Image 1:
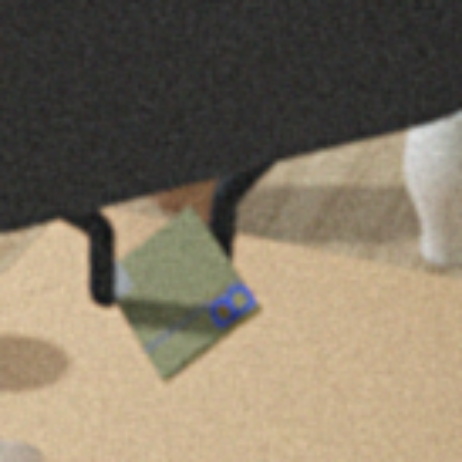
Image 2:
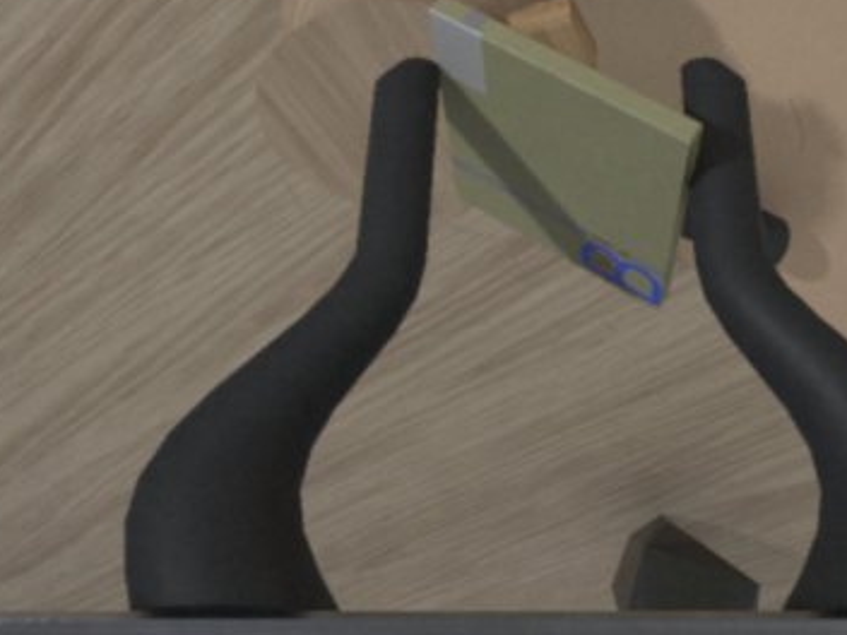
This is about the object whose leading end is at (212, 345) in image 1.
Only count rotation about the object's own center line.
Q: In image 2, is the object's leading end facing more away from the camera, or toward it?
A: away
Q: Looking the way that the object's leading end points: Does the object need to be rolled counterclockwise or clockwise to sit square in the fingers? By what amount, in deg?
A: 32° counterclockwise
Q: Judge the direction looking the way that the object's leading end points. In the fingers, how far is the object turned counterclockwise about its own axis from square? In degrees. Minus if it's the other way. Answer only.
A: -32
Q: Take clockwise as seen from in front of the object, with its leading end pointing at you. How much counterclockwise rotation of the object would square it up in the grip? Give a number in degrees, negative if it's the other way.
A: -32
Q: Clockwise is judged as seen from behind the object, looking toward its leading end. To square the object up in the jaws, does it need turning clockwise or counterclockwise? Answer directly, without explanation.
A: counterclockwise
